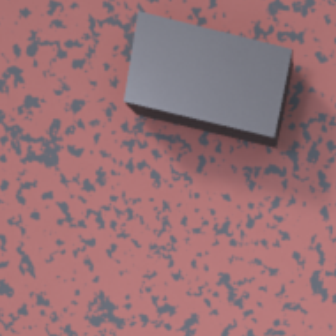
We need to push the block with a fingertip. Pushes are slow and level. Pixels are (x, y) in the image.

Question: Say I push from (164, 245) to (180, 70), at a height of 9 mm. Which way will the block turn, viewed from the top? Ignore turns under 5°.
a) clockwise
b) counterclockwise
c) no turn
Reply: a
